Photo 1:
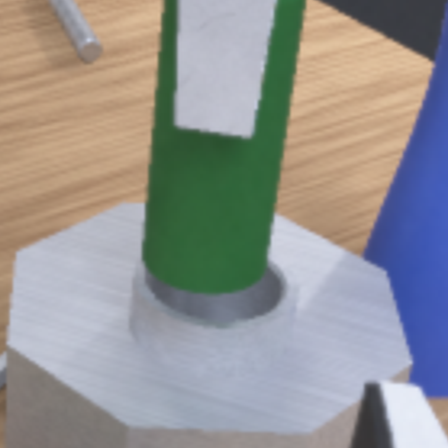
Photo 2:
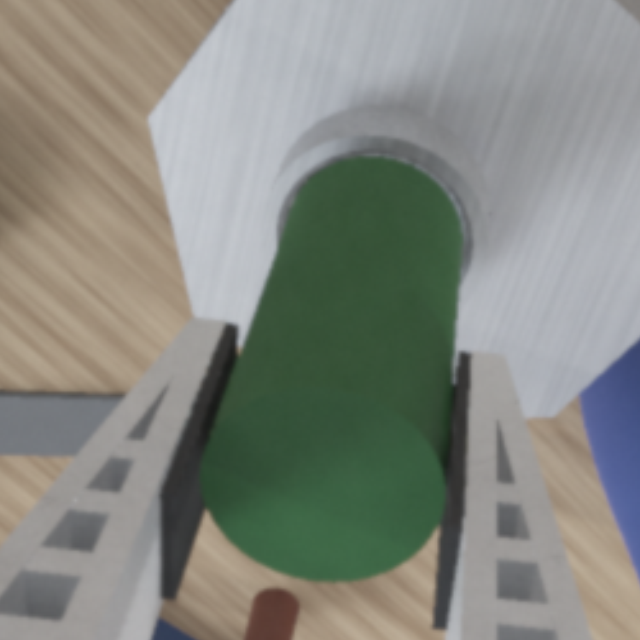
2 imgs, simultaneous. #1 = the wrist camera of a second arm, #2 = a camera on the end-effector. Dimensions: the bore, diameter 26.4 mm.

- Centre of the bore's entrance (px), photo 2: (374, 242)
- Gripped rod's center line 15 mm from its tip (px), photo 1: (212, 191)
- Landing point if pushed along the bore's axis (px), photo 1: (202, 277)

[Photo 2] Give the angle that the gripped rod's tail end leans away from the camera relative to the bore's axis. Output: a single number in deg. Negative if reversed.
0

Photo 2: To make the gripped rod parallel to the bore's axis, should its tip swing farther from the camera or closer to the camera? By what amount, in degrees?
0 deg
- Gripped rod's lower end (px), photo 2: (375, 238)
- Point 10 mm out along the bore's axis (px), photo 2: (367, 275)

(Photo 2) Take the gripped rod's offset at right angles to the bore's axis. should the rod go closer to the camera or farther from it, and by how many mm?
farther from the camera, 2.9 mm

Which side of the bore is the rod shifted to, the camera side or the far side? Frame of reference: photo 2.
The camera side, 2.9 mm.
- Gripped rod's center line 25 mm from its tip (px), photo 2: (356, 329)
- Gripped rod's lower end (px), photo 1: (204, 258)
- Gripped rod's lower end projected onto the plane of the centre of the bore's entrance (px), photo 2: (377, 224)
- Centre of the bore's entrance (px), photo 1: (216, 279)
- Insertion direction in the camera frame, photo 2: [0.03, -0.53, 0.85]

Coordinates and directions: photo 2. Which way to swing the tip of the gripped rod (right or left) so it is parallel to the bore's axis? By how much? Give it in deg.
0 deg
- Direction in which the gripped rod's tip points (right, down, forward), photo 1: [-0.07, 0.80, 0.60]
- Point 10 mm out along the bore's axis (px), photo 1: (221, 236)

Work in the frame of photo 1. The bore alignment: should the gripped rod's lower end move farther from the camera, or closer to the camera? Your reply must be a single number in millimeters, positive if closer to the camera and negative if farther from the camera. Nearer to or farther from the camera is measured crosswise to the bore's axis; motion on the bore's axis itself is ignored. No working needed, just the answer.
0.4
